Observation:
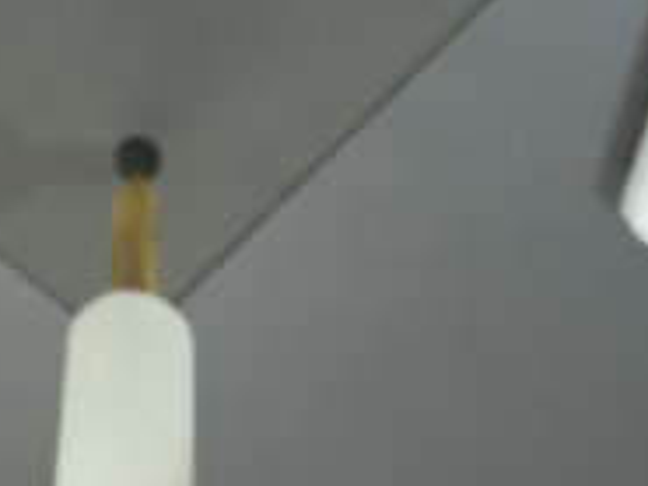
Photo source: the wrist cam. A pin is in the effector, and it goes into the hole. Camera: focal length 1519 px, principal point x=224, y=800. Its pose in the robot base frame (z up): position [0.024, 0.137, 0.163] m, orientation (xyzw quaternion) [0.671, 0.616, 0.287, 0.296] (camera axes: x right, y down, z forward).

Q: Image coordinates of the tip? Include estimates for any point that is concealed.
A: x=137, y=173

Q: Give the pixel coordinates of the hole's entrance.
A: x=137, y=160

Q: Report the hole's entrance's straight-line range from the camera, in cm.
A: 15.7 cm

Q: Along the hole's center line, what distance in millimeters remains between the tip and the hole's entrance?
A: 1.9 mm

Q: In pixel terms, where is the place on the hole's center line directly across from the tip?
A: x=137, y=170

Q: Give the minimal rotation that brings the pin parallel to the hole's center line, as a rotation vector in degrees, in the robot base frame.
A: [0, 0, 0]

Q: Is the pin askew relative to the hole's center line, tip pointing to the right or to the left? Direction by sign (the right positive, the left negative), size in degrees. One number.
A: 0

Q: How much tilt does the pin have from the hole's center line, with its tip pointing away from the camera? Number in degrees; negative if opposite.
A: 0

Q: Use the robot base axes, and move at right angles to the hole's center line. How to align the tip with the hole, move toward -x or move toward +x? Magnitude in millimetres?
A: -x, 0.3 mm

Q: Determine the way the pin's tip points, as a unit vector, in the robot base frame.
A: [0.00, 0.00, -1.00]

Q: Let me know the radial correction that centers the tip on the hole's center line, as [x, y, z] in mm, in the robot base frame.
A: [-0.3, 0.0, 0.0]
